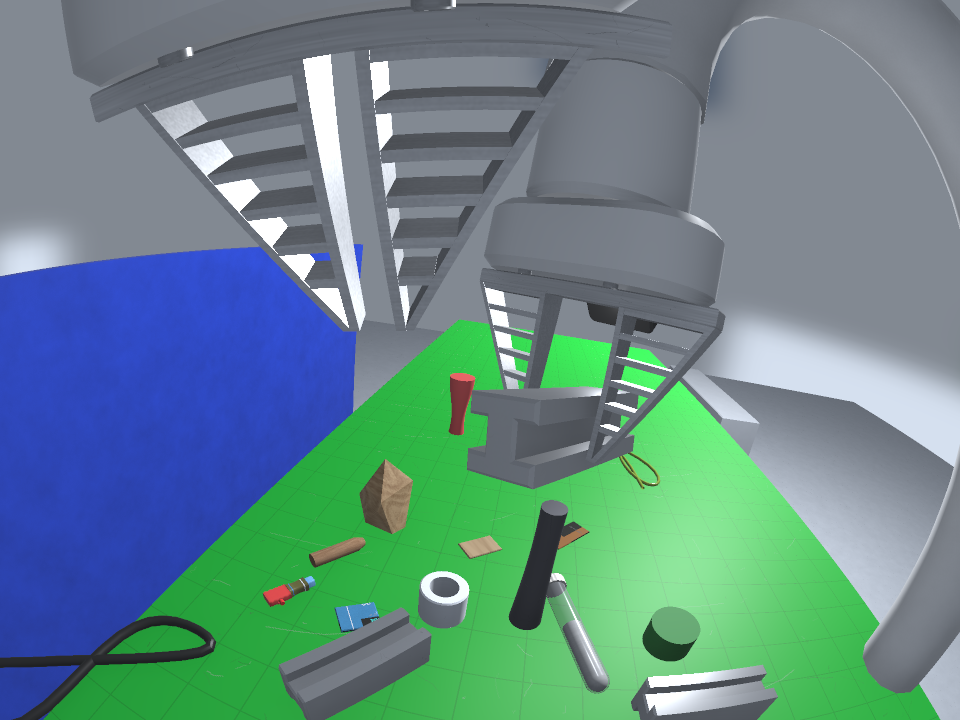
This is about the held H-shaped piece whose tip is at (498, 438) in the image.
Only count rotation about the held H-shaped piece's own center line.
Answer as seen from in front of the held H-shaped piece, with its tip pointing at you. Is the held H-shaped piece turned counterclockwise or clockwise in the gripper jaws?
counterclockwise

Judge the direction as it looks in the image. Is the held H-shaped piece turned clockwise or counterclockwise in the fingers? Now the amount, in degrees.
counterclockwise, 10°
